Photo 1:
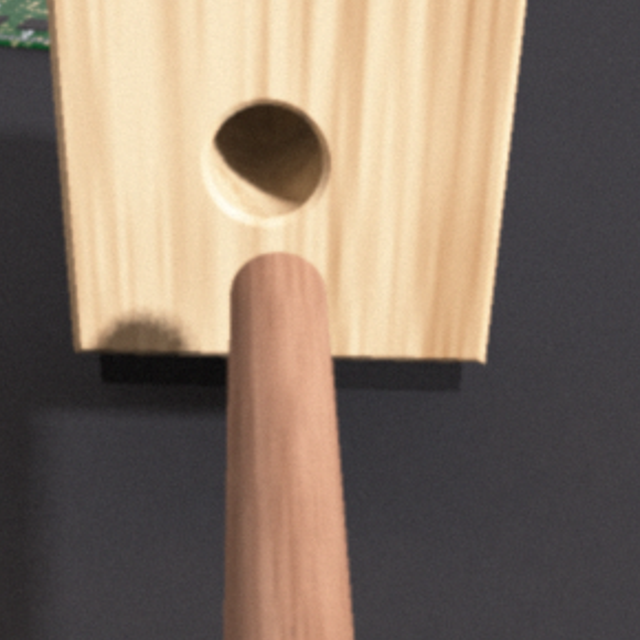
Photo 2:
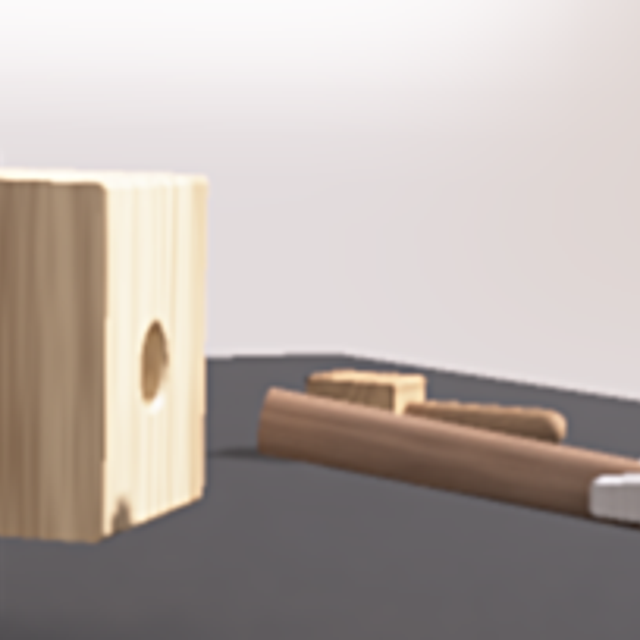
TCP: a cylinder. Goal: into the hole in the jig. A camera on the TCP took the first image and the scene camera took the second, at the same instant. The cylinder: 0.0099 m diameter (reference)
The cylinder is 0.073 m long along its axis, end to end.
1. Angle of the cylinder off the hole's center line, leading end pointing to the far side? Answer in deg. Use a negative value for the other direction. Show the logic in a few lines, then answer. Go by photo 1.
If it were straight, the cylinder would be seen about 24° from end-on
It's seen about 32° from end-on
Its tail end leans 32 - 24 = 8° to the far side, so its leading end points to the near side
So: -8

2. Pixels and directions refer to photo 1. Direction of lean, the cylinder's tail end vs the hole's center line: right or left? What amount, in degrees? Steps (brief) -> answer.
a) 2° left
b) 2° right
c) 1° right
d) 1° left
Leading end at (278, 294)
30 mm back along its center line: (283, 480)
If it were straight, that would be at (272, 439)
The difference has a component of 13.3 px right
At about 11.62 px/mm, that's 13.3 / 11.62 = 1.1 mm
Its tail end leans asin(1.1 / 30) = 2° that way, so its leading end points left
So: b

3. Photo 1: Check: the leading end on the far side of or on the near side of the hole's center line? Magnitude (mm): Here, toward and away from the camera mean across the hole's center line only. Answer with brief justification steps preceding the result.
Photo 1: leading end at (278, 294), hole at (266, 164)
Photo 2: leading end at (266, 421), hole at (154, 366)
Let g be the gap along the axis, d the offset away from photo 1's camera, and s the offset to the right in photo 1
s ≈ 2.0 mm
In photo 1 it looks 12.7 mm out along the axis: 0.32 g + 0.95 d - 0.02 s = 12.7
In photo 2 it looks 17.6 mm out along the axis: 0.95 g + 0.02 d + 0.31 s = 17.6
Solving: g = 17.7 mm, d = 7.4 mm
So: far side, 7.4 mm
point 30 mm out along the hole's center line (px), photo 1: (258, 272)
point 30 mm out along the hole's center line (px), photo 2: (343, 376)
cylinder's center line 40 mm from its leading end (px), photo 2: (521, 472)
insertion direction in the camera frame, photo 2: [-0.96, -0.11, 0.27]
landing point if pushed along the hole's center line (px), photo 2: (156, 415)
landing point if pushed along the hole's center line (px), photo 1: (280, 230)

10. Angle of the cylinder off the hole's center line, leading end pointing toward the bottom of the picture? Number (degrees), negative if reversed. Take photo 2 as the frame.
-8

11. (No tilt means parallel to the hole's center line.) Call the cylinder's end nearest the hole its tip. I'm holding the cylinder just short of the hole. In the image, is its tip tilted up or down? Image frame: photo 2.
Up

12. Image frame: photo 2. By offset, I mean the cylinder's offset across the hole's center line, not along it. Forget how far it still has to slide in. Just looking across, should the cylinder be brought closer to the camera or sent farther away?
closer

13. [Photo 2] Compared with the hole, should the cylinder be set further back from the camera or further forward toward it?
Further forward
